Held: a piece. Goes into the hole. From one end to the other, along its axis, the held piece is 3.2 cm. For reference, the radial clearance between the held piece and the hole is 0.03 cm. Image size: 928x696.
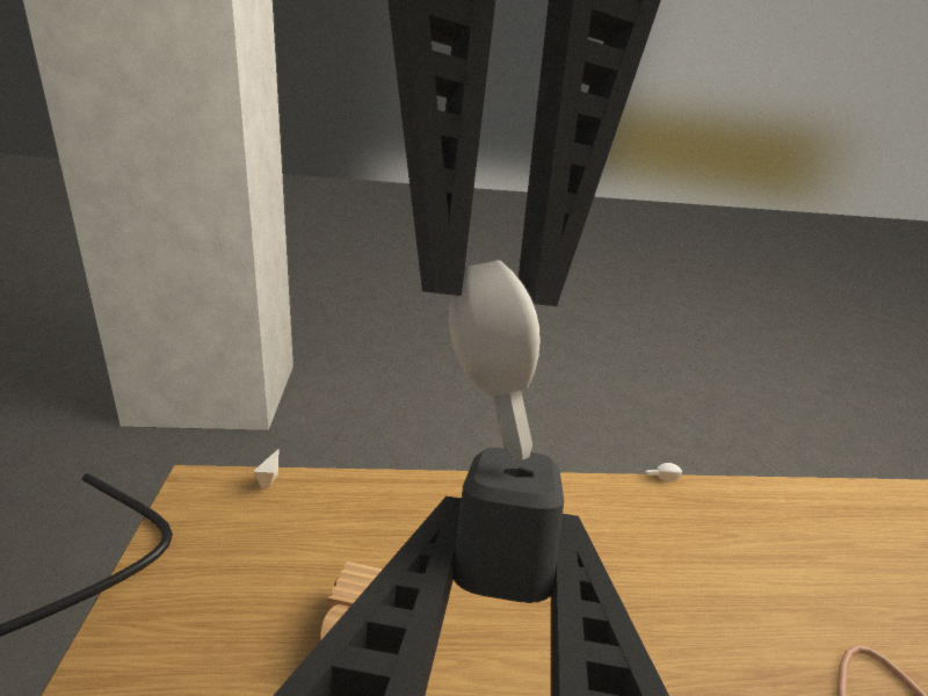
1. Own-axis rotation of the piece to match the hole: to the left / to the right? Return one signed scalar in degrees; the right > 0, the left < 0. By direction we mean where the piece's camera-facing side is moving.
-16
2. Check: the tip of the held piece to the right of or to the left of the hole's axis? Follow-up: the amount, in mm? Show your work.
Leading end at [520, 458], hole at [518, 472]
Gap along the axis ≈ 2.8 mm
Pushed straight in, it lands at [518, 474]
Its miss has a component of 0.7 px to the right
Scale that way ≈ 6.17 px/mm
Offset = 0.7 / 6.17 = 0.1 mm
So: 0.1 mm right
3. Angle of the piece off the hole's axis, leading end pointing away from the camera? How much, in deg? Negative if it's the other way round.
-2
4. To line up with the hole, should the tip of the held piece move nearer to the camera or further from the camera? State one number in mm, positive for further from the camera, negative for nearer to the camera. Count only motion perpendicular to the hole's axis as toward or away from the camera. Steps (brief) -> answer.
Leading end at [520, 458], hole at [518, 472]
Gap along the axis ≈ 2.8 mm
Pushed straight in, it lands at [518, 474]
Its miss has a component of 2.6 px nearer to the camera
Scale that way ≈ 1.8 px/mm
Offset = 2.6 / 1.8 = 1.4 mm
So: 1.4
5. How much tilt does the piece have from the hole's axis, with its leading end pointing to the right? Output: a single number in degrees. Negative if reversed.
19
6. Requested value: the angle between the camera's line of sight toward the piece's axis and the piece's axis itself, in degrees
77
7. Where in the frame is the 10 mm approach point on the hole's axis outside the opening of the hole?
[525, 412]
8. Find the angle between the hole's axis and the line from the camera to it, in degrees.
73
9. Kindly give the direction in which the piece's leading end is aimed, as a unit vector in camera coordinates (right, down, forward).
[0.21, 0.98, 0.02]
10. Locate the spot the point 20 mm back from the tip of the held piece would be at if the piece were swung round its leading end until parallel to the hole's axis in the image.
[535, 335]
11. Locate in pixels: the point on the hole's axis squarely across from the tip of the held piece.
[520, 455]
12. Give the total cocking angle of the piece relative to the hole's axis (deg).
19
